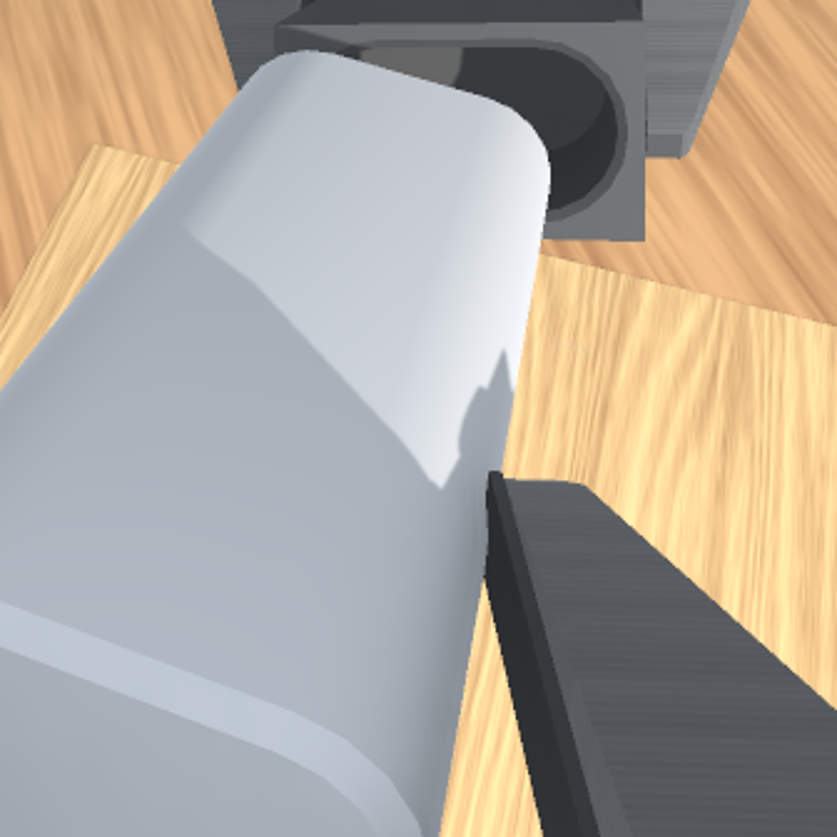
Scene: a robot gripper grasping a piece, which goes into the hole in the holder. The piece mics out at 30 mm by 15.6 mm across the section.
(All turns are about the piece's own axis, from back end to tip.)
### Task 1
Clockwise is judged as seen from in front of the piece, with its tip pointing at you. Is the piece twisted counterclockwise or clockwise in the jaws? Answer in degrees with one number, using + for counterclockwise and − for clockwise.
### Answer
+9.6
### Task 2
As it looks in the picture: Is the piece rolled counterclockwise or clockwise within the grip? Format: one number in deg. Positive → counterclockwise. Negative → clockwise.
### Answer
-9.6
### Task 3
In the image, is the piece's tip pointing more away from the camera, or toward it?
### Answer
Away
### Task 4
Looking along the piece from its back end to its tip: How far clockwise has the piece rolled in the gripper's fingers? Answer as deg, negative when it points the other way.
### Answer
+9.6
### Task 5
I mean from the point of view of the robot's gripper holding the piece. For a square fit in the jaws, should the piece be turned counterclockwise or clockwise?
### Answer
Counterclockwise
